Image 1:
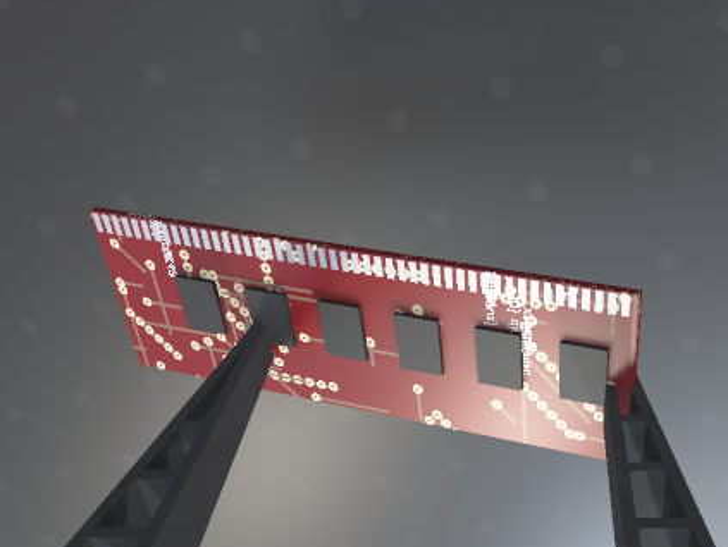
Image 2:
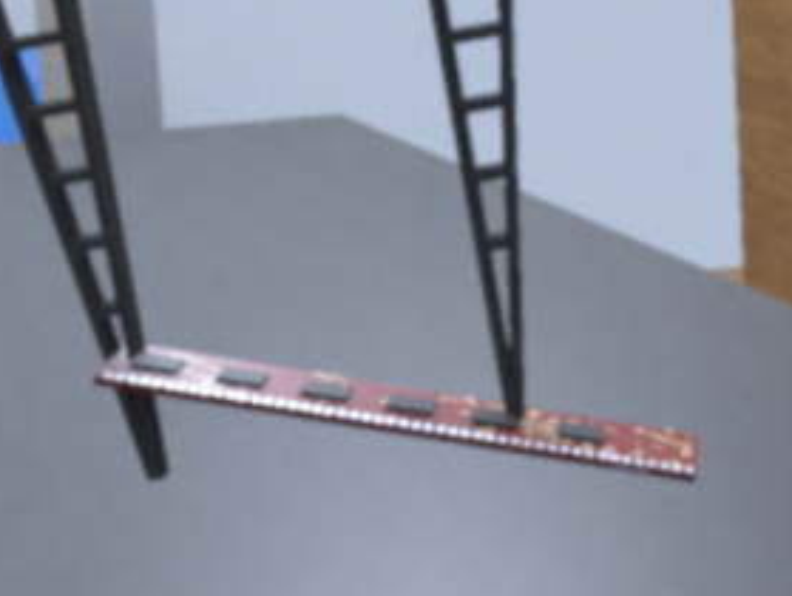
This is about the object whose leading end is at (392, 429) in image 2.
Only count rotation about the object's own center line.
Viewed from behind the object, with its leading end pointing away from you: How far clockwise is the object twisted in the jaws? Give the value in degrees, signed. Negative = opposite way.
-19
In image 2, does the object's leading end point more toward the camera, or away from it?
toward
